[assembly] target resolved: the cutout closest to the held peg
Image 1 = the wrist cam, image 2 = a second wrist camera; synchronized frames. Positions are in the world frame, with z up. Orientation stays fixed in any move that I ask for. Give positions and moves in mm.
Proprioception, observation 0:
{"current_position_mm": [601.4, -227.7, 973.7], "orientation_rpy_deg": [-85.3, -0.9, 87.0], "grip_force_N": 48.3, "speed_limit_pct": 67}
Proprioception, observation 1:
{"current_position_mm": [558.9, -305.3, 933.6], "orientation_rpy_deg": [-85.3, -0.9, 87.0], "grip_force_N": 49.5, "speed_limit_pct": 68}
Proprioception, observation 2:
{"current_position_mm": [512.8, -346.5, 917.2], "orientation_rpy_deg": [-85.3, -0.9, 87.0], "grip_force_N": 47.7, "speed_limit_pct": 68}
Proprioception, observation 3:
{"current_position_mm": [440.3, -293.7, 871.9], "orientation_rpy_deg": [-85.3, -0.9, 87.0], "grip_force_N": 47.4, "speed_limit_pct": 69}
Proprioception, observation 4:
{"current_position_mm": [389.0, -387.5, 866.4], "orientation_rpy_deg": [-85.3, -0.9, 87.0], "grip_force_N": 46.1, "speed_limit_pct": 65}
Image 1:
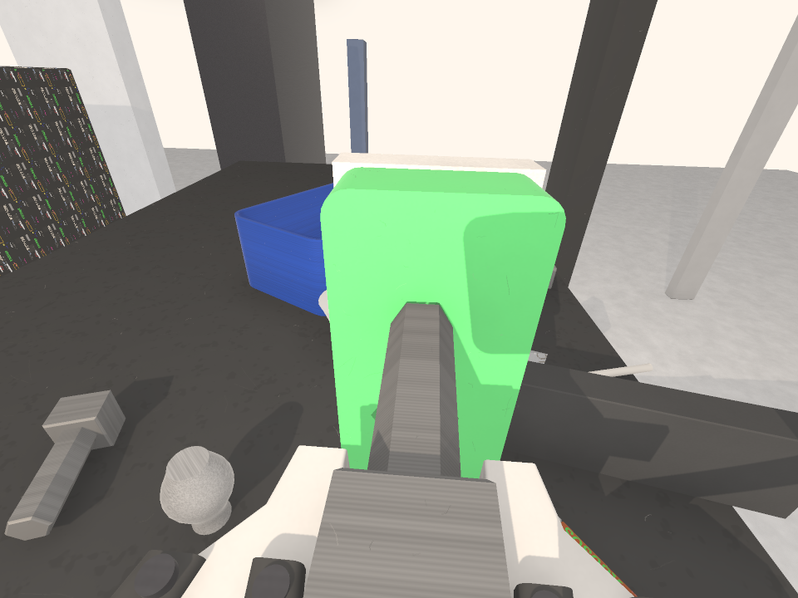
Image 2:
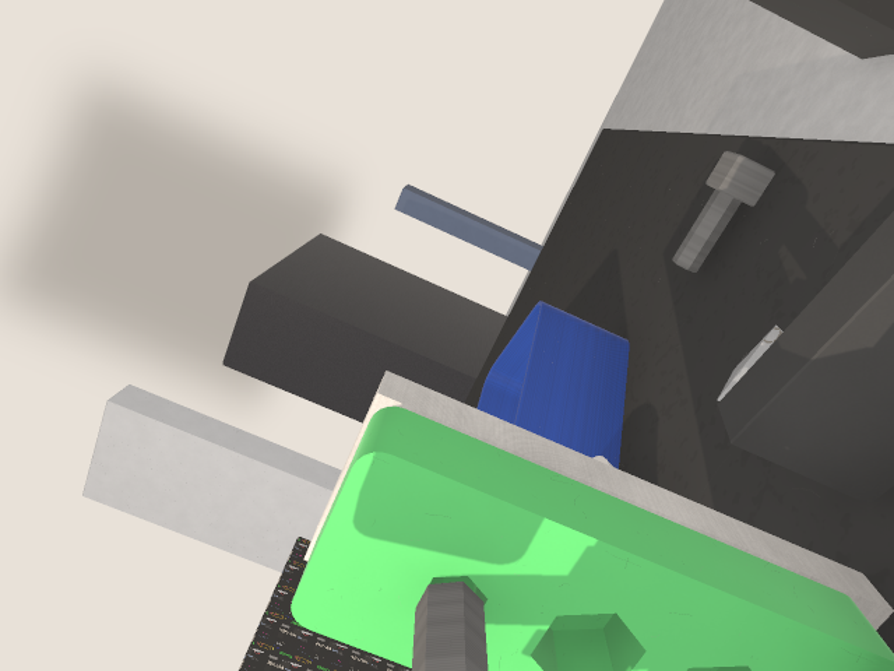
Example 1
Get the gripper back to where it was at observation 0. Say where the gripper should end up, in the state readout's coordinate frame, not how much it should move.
[601.4, -227.7, 973.7]
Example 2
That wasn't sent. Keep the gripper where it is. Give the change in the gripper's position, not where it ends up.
[0.0, 0.0, 0.0]
